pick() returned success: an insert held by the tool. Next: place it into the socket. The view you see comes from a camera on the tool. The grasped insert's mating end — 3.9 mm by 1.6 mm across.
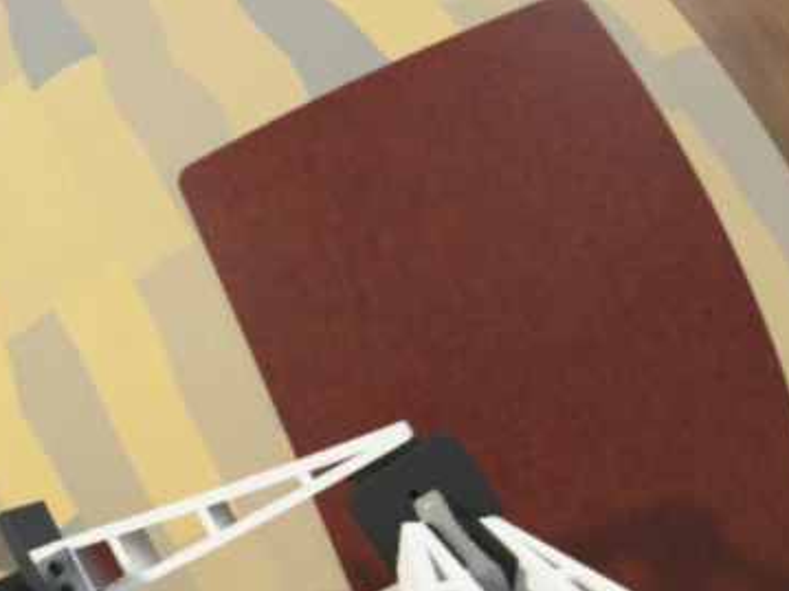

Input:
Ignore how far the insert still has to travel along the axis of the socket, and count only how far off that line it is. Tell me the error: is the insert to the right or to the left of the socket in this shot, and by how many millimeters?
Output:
To the right, 1 millimeter

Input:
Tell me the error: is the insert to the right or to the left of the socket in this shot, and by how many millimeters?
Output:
To the right, 1 millimeter

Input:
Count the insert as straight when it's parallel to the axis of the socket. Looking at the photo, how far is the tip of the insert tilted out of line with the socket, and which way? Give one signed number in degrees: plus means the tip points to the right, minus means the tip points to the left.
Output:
-9°

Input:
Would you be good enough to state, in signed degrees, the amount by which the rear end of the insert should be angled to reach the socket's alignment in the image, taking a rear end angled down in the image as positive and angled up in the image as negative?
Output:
-14°

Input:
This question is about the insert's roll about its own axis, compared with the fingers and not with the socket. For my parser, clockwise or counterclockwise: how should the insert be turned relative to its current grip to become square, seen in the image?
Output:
clockwise

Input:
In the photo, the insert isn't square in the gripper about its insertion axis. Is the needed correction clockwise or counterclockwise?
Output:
Clockwise
